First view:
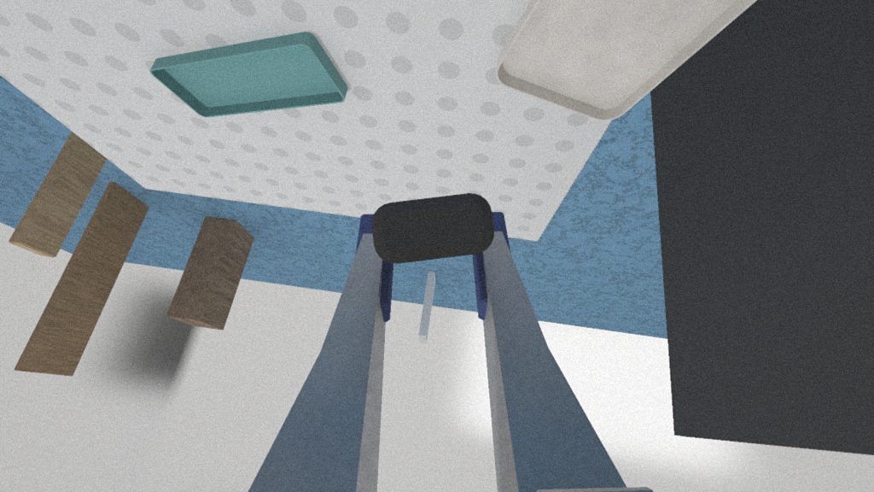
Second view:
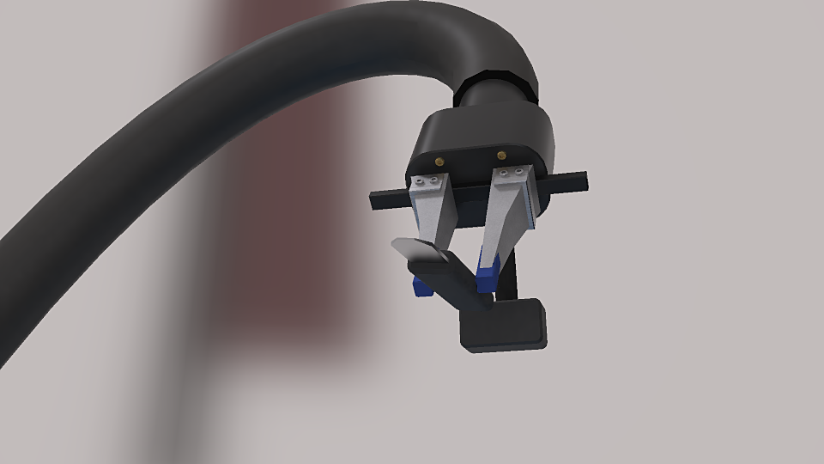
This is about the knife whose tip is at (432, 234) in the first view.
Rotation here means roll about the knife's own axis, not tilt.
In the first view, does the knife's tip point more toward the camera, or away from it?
away
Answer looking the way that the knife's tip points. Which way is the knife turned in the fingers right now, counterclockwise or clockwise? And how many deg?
6 degrees counterclockwise
